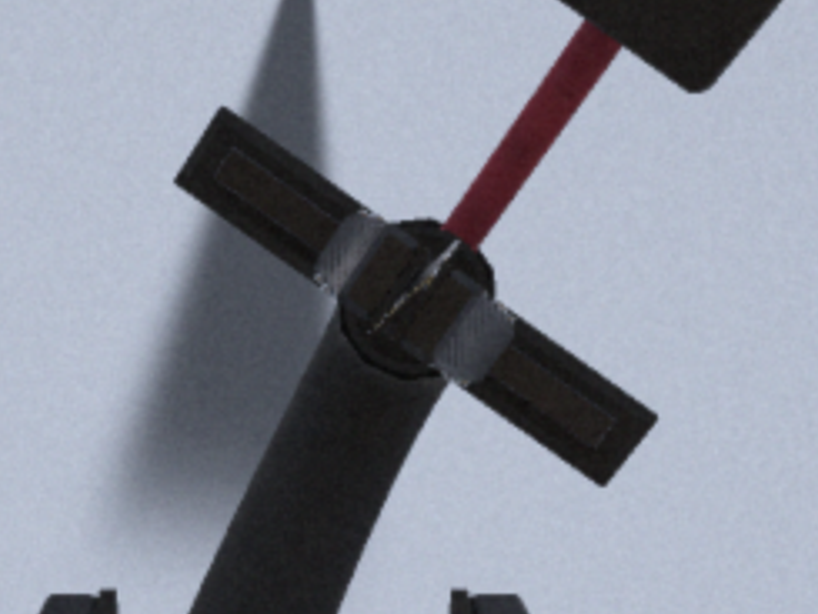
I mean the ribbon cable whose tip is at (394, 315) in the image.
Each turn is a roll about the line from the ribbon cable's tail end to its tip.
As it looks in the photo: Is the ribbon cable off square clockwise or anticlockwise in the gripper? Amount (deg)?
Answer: Clockwise, 12°
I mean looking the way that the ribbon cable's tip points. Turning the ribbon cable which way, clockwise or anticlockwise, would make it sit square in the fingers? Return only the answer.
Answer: Clockwise
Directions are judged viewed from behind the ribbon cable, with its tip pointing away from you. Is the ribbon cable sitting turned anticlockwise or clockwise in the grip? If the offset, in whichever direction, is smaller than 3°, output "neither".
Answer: Anticlockwise
